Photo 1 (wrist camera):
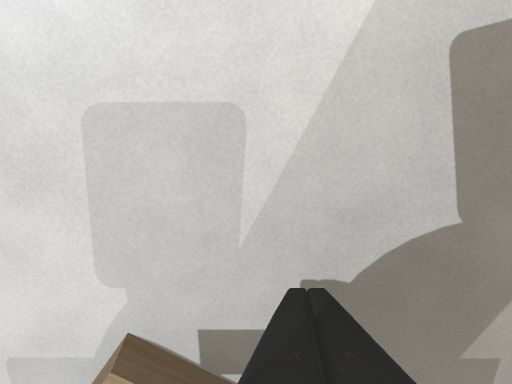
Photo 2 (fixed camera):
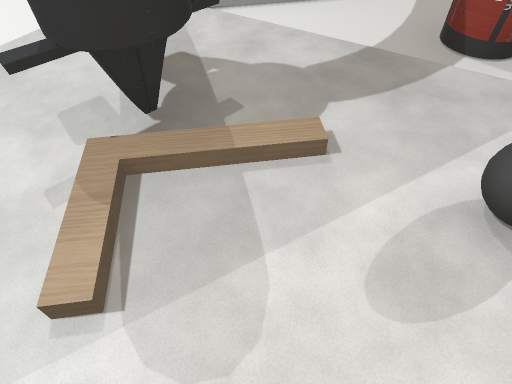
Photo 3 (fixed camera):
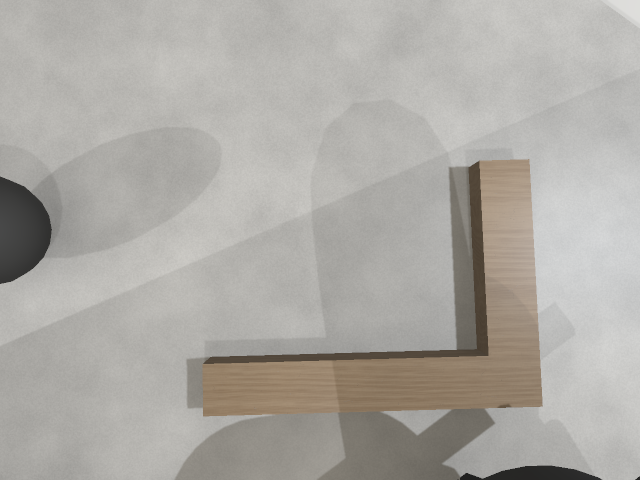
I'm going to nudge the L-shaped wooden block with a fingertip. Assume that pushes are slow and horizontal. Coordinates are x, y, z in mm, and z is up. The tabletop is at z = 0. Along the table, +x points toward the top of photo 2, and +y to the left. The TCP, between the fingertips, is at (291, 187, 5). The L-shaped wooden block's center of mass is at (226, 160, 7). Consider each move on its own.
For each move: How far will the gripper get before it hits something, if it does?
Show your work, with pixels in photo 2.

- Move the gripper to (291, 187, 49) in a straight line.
Path of the gripper's tip: (147, 109) to (129, 47)
Height above the table: 5 mm to 49 mm
Nothing is in the way.
Answer: All the way

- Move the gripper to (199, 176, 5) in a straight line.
Path of the gripper's tip: (147, 109) to (131, 211)
Height above the table: 5 mm to 5 mm
After 30 mm, a finger hits the L-shaped wooden block at (135, 134).
Answer: About 30 mm

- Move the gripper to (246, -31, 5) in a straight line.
Path of the gripper's tip: (147, 109) to (488, 147)
Height above the table: 5 mm to 5 mm
After 86 mm, a finger hits the L-shaped wooden block at (267, 121).
Answer: About 86 mm
